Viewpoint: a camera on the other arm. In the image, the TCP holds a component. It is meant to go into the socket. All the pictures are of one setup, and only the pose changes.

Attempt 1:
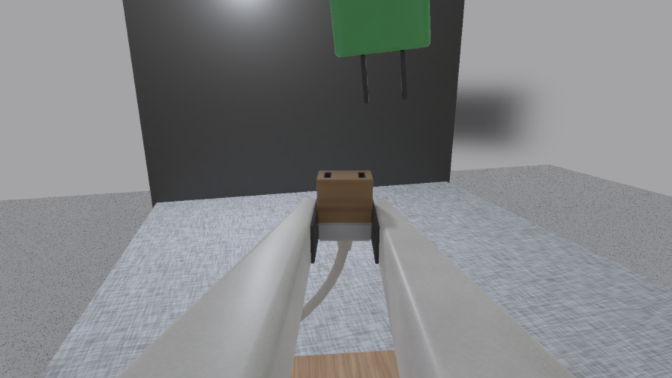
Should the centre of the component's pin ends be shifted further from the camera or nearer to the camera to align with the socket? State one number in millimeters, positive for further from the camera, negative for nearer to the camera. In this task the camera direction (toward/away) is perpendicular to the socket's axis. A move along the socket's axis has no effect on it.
2.0

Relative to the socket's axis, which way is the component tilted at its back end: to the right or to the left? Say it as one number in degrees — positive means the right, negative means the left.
-5.8

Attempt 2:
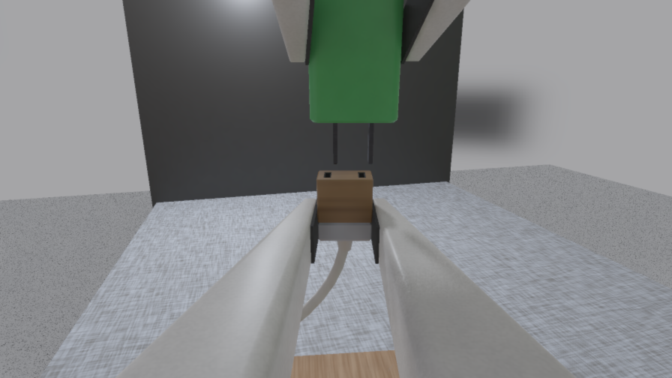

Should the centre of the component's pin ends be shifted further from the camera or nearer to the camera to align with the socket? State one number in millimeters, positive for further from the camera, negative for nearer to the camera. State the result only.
0.1

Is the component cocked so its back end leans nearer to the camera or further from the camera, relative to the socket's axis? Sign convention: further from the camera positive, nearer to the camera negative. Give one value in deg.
-0.4

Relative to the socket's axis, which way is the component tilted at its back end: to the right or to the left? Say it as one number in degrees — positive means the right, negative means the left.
0.4

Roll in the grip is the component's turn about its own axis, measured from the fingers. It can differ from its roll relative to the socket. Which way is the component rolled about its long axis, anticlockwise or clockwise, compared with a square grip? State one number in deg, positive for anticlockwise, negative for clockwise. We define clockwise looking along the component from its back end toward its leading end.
-10.1

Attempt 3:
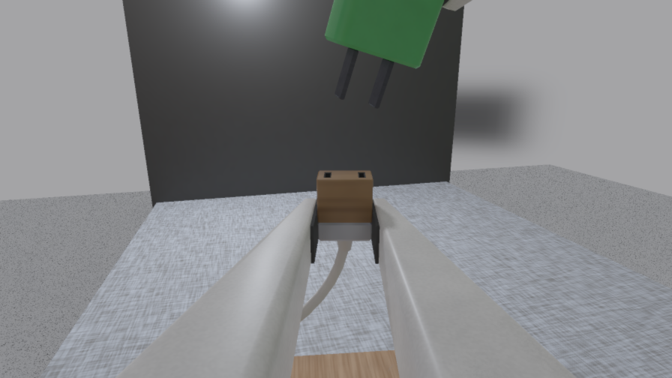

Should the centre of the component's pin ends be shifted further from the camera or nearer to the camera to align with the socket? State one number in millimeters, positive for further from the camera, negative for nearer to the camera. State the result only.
6.4

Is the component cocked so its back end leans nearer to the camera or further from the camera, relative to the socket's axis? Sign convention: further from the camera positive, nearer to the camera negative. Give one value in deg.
-2.6

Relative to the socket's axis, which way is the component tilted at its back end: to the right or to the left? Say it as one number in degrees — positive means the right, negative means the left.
17.3

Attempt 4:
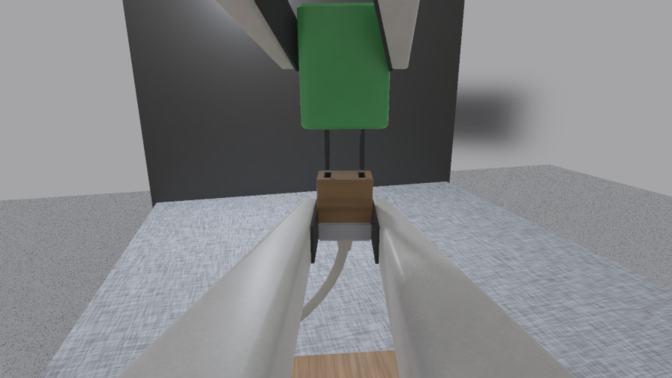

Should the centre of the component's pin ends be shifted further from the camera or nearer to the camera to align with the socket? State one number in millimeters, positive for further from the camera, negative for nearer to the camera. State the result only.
-0.2

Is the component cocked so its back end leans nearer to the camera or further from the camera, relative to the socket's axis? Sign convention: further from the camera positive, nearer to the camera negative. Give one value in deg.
0.1

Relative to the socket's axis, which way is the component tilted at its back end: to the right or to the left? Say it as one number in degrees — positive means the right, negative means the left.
0.0

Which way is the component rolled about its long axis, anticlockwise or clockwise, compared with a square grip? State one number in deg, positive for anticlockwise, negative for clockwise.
17.3

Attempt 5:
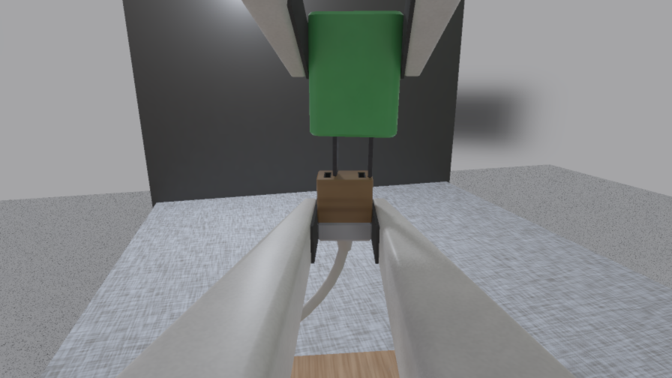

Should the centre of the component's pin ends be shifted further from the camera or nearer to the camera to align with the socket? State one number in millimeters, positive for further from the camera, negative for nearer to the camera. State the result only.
0.8

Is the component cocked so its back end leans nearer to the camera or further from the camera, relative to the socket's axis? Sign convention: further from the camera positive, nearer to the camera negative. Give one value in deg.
0.0

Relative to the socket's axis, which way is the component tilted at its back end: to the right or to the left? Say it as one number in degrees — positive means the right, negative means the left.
0.8

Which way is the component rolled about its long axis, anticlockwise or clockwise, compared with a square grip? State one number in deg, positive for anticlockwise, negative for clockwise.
0.0

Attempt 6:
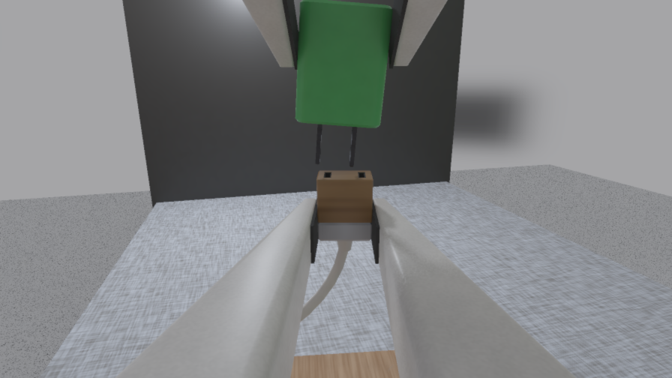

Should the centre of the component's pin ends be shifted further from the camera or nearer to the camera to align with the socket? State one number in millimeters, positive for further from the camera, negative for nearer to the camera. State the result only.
-2.9

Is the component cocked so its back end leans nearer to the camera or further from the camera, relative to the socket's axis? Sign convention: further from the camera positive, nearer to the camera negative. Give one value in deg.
0.3

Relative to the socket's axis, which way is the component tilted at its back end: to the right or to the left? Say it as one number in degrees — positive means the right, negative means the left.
4.8

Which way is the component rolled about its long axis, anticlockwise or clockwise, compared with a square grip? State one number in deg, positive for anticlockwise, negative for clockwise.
0.0

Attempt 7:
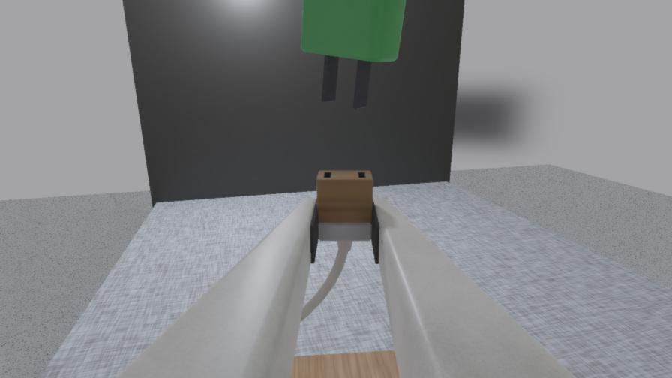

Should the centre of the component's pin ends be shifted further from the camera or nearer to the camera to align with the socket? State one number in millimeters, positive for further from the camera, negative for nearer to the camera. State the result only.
4.2

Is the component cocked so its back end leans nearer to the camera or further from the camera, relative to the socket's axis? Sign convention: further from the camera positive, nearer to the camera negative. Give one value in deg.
-4.6

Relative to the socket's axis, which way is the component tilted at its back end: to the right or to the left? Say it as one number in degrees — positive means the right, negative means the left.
5.4

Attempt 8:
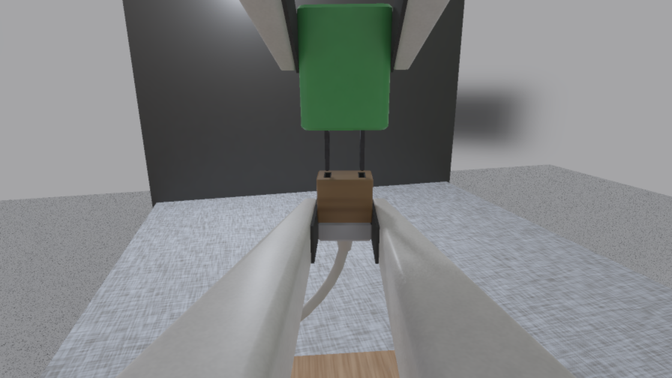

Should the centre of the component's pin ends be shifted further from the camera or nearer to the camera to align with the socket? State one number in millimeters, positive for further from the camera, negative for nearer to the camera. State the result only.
0.0

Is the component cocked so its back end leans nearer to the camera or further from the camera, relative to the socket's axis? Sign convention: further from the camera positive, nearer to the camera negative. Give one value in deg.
0.0

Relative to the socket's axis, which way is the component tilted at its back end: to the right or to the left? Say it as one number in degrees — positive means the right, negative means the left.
0.0

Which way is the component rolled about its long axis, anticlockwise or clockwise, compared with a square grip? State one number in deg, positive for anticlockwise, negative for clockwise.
0.0
